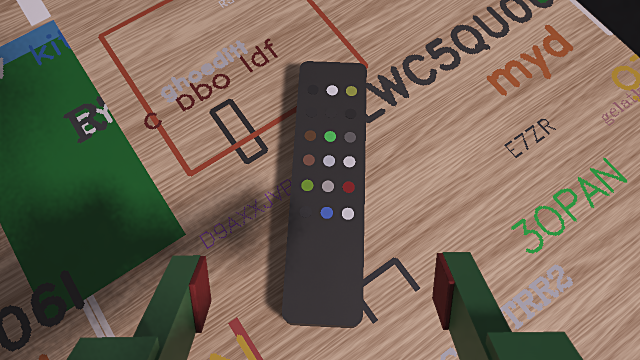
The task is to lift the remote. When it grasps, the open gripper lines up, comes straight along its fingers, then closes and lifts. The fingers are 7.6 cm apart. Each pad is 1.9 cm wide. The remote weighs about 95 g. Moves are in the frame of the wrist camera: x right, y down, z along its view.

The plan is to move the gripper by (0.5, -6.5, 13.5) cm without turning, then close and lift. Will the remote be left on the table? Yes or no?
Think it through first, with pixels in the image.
Open fingertips: (266, 128) and (390, 126)
Their height above the table: 1.4 cm
Way in: clear.
The fingers overlap it by 1.4 cm from their tips.
Width at the pads: 4.3 cm
Once gripped, the pads press on it head-on.
Weight: about 95 g
Center of mass: (328, 185)
The pads can hold that.
Answer: No
